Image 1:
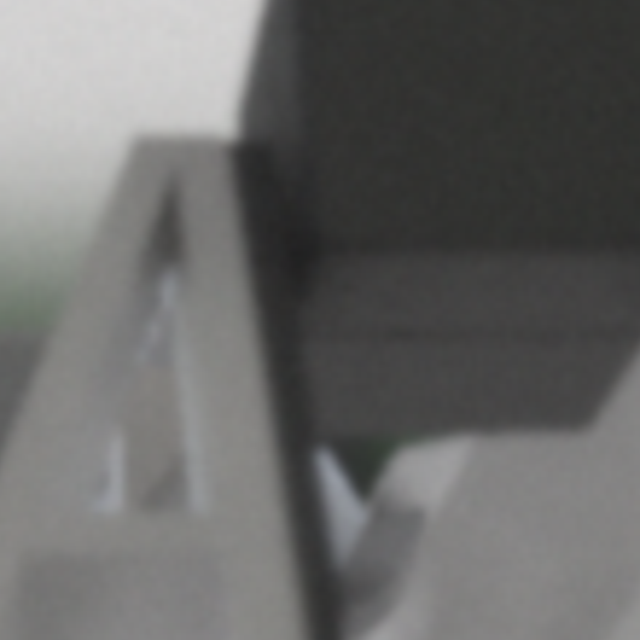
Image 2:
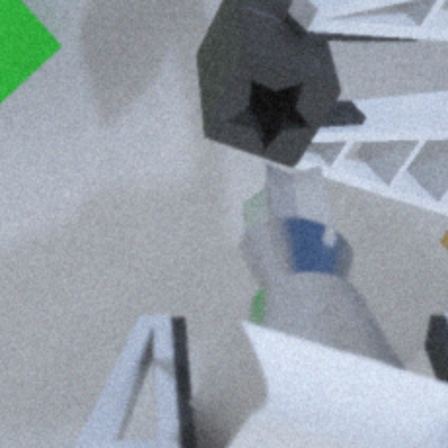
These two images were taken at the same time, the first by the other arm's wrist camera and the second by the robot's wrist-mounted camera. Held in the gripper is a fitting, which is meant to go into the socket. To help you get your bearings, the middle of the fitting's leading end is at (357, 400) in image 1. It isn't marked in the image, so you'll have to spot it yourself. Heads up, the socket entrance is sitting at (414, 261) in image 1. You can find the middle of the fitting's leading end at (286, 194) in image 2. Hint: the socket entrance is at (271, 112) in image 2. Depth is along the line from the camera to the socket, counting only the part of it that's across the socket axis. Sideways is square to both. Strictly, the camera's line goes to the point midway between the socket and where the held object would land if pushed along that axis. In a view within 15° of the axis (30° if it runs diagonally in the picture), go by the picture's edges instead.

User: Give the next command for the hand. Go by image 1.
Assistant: It's lined up and straight, so guide it straight in.
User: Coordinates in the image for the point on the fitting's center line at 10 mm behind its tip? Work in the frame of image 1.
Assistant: (334, 454)
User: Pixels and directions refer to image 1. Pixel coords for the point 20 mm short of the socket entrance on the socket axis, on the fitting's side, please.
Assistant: (359, 394)
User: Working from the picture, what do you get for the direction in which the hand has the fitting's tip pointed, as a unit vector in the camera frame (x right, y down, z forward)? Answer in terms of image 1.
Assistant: [0.02, -0.32, -0.95]
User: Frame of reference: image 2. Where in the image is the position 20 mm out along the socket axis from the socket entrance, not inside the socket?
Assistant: (285, 191)
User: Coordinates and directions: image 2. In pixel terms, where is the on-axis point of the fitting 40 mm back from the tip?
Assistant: (323, 406)
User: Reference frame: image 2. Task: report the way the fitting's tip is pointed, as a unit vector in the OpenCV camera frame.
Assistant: [-0.01, -0.71, 0.71]
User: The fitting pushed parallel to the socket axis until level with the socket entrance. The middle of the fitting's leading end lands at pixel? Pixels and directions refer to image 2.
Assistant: (272, 112)
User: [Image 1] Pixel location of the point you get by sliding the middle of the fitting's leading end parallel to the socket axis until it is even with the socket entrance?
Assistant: (414, 264)
